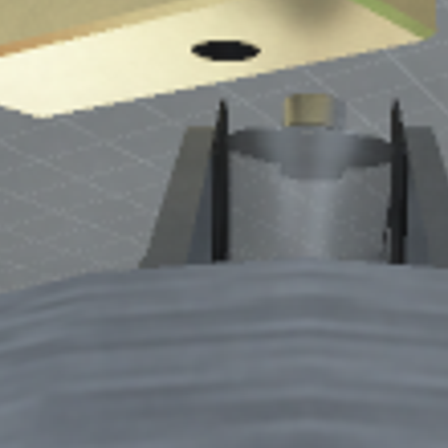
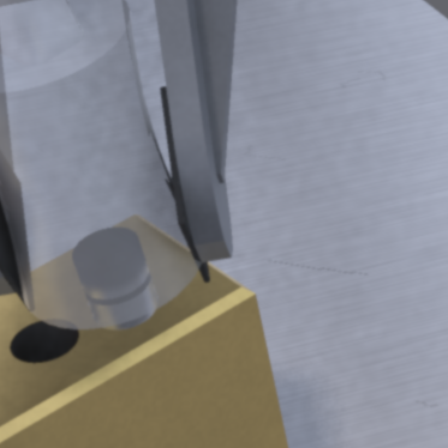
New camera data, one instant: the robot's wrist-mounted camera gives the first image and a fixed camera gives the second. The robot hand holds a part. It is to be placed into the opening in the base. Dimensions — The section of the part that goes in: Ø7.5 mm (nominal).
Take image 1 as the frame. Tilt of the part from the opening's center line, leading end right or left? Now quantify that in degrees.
3.8 degrees right
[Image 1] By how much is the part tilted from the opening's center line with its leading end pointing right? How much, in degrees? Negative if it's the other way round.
3.8
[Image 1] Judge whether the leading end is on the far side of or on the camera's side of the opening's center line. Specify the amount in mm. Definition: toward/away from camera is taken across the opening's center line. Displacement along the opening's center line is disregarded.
3.3 mm to the far side
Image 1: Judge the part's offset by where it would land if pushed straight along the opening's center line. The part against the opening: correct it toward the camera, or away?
toward the camera
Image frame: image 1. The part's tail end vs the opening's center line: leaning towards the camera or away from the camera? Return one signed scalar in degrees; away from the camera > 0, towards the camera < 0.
0.1
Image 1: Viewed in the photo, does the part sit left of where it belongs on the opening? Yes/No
No
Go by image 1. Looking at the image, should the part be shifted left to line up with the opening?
Yes
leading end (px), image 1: (315, 102)
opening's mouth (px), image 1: (225, 51)
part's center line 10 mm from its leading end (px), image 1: (309, 186)
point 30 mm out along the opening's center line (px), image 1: (217, 318)
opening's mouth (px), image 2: (44, 340)
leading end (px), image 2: (126, 309)
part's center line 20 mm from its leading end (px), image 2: (76, 162)
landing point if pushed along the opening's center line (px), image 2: (135, 345)
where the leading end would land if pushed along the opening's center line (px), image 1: (315, 60)
